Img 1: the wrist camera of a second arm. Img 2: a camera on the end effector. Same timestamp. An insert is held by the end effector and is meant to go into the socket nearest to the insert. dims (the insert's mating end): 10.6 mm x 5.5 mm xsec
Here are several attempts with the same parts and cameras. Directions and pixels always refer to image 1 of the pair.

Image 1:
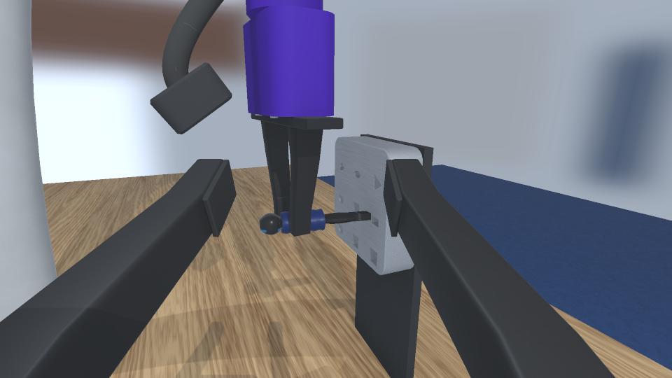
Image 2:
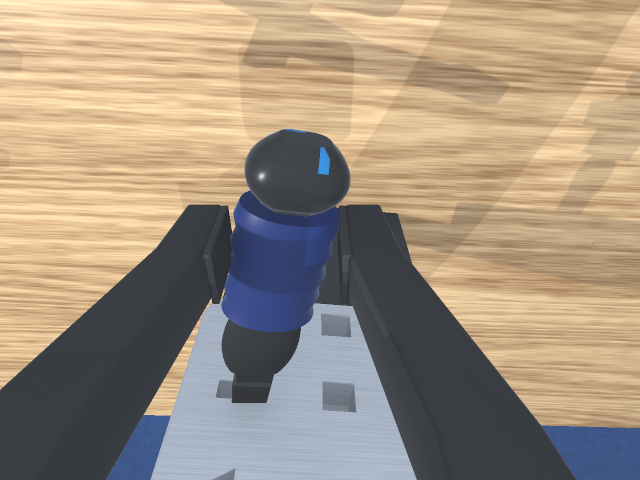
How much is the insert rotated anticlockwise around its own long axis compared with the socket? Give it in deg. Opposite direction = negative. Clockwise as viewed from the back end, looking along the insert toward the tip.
9
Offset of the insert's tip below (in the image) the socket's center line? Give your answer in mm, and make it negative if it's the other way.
-5.3
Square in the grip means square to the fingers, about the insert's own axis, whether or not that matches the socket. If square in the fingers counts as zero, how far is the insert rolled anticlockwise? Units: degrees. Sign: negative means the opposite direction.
9
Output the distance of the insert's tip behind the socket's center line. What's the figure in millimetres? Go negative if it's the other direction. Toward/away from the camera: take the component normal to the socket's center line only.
2.9
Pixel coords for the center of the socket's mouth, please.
(374, 221)
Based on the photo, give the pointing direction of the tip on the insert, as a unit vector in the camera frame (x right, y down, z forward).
[0.96, -0.06, 0.27]
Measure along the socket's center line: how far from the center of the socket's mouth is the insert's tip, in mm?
3.1 mm

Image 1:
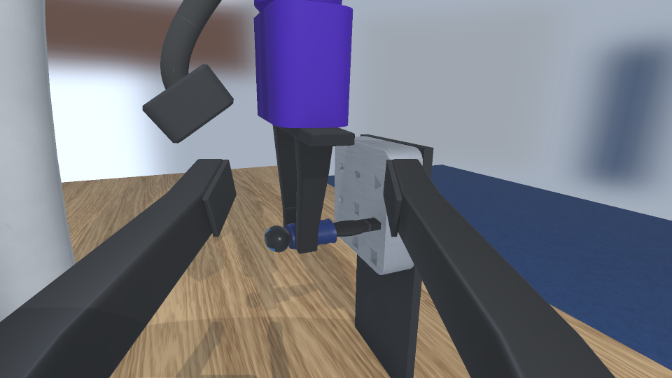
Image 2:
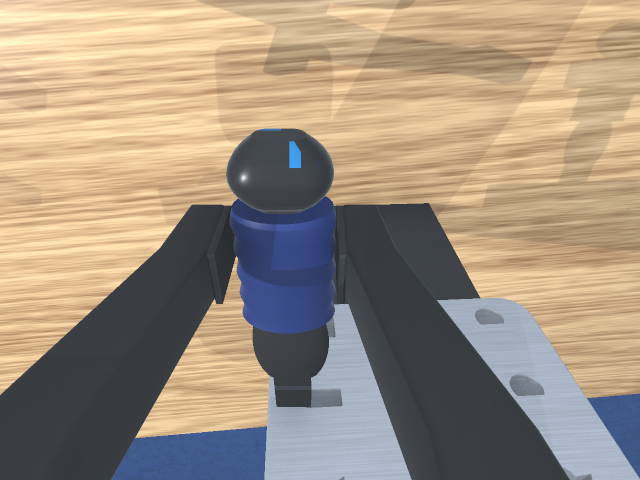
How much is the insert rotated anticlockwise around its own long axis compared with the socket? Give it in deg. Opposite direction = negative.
-3
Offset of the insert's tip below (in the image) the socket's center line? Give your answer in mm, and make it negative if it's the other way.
2.1
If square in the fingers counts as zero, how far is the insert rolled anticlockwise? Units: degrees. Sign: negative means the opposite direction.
0
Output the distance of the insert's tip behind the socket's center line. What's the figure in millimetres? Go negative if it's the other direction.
-9.2
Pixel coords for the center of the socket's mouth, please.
(374, 221)
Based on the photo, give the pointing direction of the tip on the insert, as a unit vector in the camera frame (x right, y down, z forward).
[0.92, -0.09, 0.38]
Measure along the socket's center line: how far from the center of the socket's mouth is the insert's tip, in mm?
2.8 mm
